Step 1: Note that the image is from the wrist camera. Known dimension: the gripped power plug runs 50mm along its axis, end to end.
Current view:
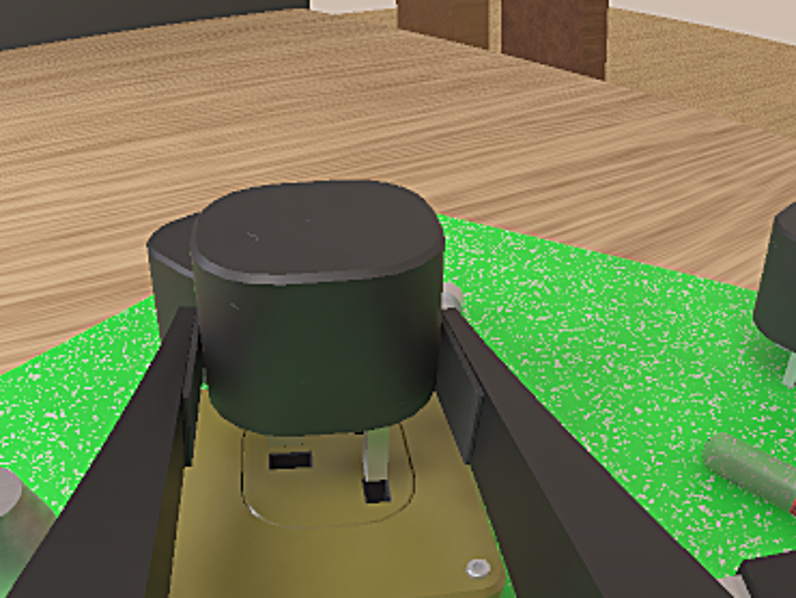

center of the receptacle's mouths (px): [325, 458]
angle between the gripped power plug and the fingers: 84°
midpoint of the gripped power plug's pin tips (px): [322, 438]
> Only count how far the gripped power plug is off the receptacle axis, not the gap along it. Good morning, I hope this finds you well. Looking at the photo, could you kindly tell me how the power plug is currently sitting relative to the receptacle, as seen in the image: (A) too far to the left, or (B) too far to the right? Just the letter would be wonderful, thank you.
A
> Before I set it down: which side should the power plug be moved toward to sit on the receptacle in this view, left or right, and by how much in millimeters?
Right, 1 millimeter
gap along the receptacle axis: 7 mm
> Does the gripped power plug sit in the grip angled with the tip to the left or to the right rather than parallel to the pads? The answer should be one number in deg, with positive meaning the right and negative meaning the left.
5
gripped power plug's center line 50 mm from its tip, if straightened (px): [316, 217]
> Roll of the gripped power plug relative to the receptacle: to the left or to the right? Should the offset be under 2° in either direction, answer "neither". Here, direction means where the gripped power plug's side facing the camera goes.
neither
